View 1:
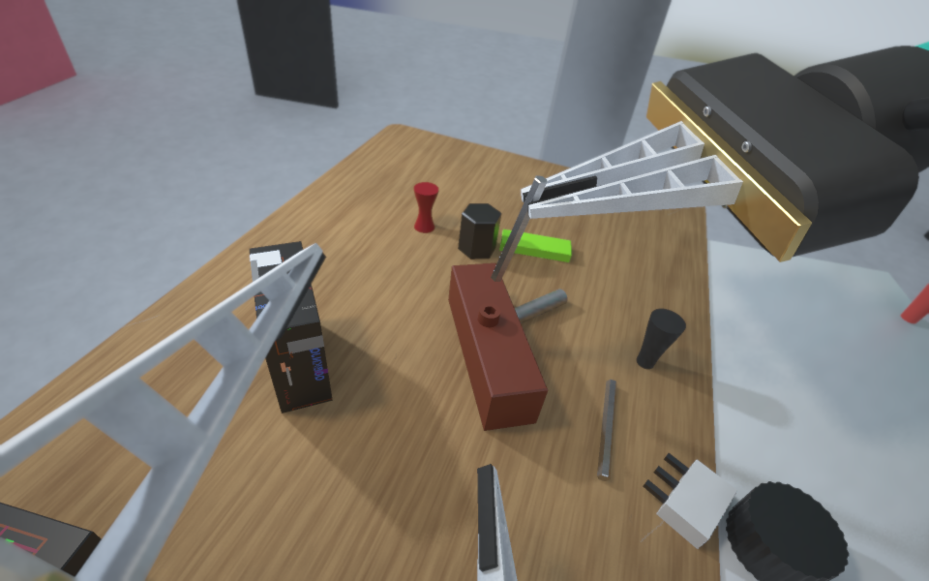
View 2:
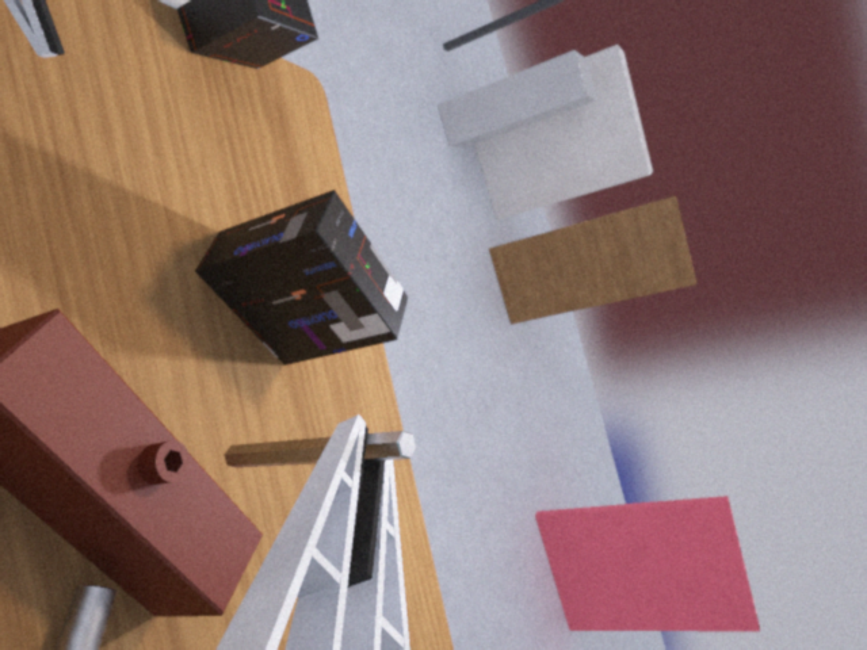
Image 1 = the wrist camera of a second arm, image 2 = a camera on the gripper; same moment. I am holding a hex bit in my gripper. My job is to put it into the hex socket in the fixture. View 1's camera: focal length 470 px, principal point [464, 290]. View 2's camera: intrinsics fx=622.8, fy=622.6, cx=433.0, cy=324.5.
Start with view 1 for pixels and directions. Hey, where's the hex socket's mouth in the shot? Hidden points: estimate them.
[489, 310]
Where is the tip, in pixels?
[496, 278]
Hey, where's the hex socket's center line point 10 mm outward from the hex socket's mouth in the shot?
[492, 298]
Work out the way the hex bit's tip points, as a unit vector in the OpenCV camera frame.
[-0.27, 0.68, 0.68]
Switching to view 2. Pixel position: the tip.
[232, 456]
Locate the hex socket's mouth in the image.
[173, 461]
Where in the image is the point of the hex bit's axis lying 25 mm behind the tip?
[286, 453]
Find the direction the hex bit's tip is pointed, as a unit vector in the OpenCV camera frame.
[-0.80, 0.16, 0.58]
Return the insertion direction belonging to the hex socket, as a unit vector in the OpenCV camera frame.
[-0.88, 0.20, 0.42]
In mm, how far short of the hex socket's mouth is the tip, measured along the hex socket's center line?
25.1 mm
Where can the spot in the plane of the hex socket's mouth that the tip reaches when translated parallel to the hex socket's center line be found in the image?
[175, 465]
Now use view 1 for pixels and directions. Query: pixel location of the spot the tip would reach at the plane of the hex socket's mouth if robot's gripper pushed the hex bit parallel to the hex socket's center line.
[490, 308]
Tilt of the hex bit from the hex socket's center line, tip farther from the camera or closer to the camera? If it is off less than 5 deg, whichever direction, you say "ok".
ok
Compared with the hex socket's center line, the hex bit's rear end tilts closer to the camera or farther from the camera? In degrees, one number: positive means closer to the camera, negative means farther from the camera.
1
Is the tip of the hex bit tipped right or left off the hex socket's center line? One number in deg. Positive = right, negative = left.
-11
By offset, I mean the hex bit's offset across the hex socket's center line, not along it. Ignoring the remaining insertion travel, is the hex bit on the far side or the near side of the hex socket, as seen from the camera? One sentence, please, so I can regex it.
It is on the far side.
